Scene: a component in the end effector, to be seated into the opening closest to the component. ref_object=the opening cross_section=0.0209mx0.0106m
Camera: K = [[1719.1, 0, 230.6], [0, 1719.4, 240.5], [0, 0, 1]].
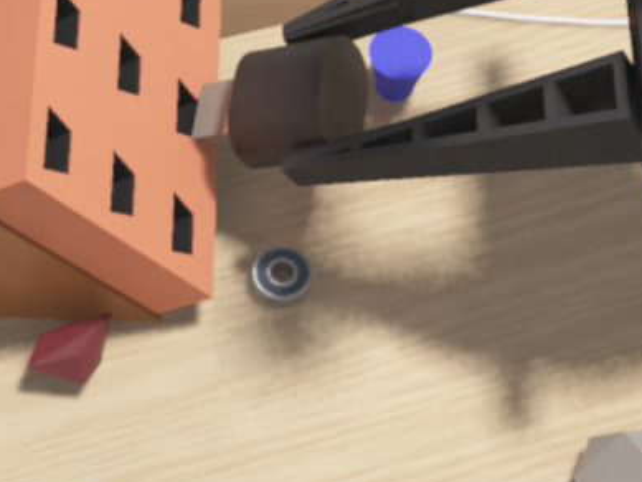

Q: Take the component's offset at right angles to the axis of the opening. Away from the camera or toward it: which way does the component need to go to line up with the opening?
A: toward
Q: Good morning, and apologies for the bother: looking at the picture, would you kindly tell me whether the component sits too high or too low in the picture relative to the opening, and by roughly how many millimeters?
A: Too low, by 3.9 mm
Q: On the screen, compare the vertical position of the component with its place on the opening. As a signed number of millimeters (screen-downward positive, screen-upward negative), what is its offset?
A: +3.9 mm
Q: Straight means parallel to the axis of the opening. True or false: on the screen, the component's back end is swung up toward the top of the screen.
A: False
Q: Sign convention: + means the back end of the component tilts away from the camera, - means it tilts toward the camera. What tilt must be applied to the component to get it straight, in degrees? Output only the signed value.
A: +6
